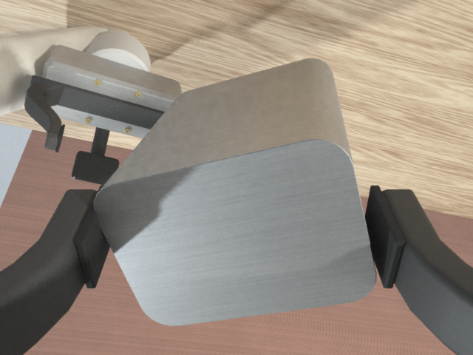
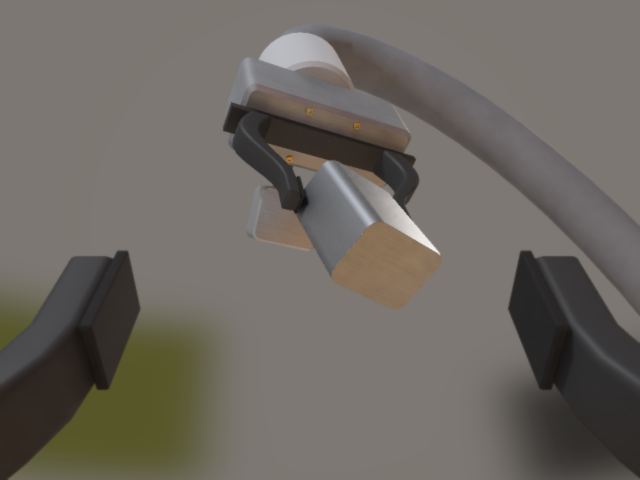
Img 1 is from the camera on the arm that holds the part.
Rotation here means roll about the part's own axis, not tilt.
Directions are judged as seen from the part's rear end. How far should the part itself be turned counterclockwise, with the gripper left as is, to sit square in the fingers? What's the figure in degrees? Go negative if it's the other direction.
-17.0

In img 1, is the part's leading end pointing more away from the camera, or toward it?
away
